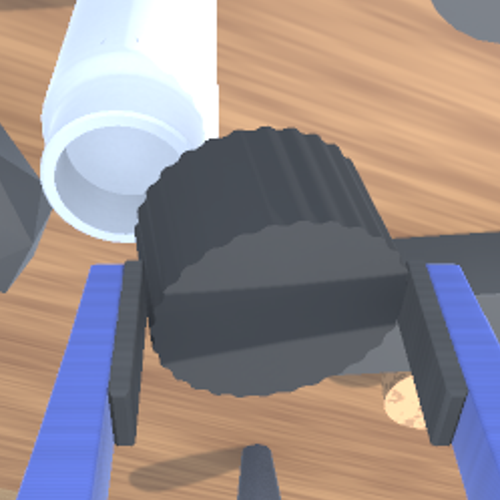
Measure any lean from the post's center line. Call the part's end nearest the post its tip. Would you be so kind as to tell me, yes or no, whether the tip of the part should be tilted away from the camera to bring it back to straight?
Yes
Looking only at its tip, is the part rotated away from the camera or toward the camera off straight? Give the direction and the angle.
Toward the camera, 2°
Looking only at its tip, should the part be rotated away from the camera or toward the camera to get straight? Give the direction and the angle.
Away from the camera, 2°
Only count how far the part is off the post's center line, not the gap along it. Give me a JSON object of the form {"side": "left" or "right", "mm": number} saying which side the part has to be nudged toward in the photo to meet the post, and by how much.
{"side": "left", "mm": 18}
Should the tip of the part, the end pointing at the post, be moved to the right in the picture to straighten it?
Yes
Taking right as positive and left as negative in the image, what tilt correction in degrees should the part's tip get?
10°
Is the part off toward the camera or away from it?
toward
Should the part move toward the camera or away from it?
away
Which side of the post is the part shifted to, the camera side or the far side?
The camera side, 4 mm.
